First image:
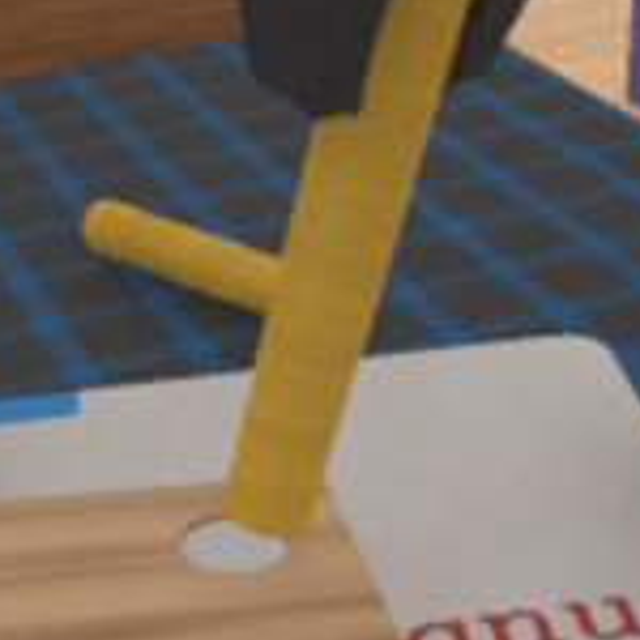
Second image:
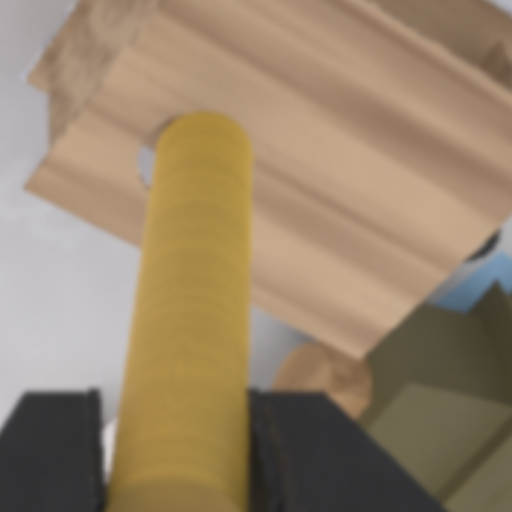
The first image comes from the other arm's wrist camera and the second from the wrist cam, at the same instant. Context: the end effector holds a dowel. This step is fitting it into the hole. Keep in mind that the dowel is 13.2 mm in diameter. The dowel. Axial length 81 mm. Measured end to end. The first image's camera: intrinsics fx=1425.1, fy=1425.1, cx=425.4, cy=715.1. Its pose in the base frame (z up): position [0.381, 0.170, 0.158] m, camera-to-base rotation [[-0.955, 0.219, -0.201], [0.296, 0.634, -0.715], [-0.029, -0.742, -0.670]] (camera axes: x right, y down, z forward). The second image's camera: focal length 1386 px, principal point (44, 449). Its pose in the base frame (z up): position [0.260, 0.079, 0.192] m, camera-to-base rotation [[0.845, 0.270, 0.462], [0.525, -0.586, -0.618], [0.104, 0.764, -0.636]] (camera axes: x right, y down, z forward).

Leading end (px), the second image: (203, 156)
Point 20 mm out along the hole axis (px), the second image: (204, 247)
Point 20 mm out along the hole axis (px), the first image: (233, 424)
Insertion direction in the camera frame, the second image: [0.00, -0.73, 0.69]
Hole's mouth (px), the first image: (233, 541)
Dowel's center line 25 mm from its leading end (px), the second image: (196, 242)
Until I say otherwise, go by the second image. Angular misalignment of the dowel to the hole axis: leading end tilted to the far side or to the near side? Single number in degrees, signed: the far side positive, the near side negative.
11
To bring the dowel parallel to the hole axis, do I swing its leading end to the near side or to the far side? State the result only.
Near side
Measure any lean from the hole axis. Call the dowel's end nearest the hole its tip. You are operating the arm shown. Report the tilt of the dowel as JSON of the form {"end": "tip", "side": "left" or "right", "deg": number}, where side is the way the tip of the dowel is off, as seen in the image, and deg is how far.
{"end": "tip", "side": "right", "deg": 5}
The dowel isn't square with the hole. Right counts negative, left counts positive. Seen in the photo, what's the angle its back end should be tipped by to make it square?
-5°
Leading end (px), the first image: (266, 510)
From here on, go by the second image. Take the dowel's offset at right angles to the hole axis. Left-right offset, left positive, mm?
-1.5 mm
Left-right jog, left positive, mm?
1.5 mm
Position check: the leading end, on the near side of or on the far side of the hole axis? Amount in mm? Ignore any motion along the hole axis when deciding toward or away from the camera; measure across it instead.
7.0 mm to the near side
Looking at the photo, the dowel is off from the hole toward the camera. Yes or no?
Yes
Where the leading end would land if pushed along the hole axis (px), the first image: (265, 562)
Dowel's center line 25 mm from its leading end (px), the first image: (308, 360)
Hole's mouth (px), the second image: (193, 161)
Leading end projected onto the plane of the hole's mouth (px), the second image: (198, 119)
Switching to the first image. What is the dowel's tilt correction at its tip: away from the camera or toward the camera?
The tip needs 2° toward the camera.
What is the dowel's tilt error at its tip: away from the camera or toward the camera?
The tip is off by 2° away from the camera.
